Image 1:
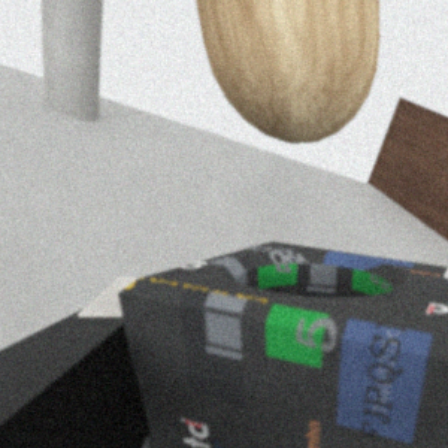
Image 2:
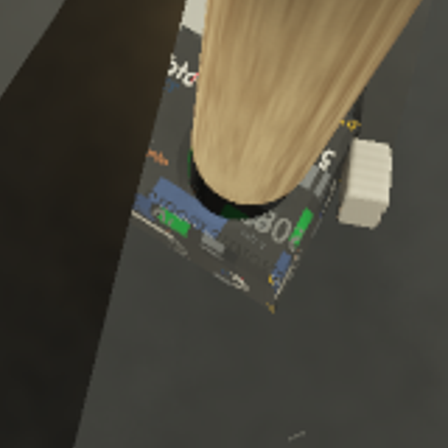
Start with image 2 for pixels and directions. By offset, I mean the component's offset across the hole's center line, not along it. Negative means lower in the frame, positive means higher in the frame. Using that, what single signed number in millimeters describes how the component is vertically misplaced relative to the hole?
-3.8 mm
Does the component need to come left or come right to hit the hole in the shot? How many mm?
Left, 2.3 mm
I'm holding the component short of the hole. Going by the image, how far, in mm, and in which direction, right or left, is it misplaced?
2.3 mm, right
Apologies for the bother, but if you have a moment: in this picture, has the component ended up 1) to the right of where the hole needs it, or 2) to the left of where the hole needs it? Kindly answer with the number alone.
1
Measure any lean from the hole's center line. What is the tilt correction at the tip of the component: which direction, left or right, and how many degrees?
Right, 7°
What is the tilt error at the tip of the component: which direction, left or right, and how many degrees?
Left, 7°
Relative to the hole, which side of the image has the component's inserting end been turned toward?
Left
